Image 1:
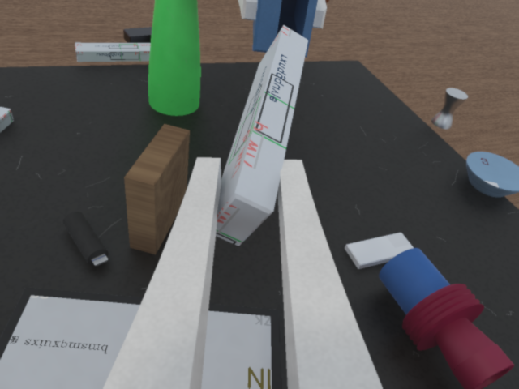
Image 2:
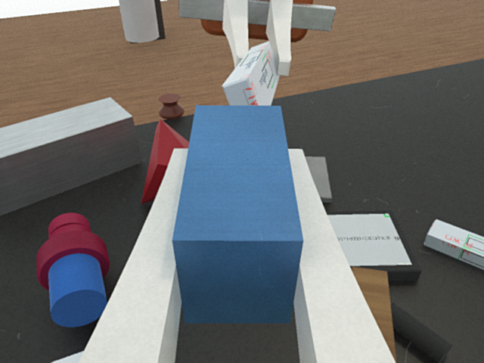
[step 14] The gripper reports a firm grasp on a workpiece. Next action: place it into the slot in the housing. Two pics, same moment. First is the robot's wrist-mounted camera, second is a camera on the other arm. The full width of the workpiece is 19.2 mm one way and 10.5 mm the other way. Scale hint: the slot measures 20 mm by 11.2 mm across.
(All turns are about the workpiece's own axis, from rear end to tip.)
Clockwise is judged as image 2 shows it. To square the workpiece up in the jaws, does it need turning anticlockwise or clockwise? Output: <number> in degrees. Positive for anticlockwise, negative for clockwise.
-26
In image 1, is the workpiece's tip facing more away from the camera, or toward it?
Away
